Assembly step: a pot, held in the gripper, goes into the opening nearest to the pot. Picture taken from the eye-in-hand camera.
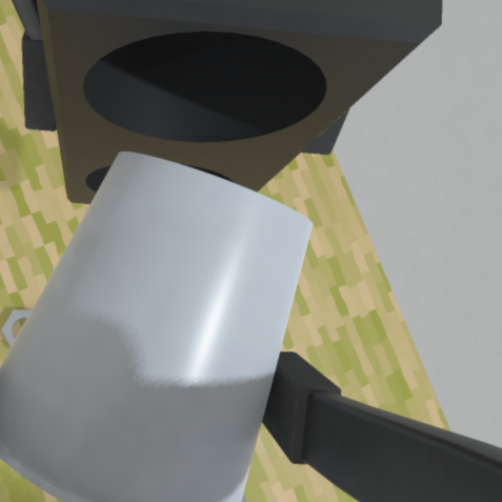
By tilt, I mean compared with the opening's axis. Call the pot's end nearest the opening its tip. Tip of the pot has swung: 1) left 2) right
2
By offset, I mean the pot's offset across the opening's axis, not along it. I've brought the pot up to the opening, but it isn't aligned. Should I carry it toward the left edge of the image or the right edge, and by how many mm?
The left edge, 4 mm
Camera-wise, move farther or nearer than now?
Nearer
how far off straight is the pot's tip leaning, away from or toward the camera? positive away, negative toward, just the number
-10°
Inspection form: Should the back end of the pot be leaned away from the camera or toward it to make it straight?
The back end should be leaned 10° toward the camera.
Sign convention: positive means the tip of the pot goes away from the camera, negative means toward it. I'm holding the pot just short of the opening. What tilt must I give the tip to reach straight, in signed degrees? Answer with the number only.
10
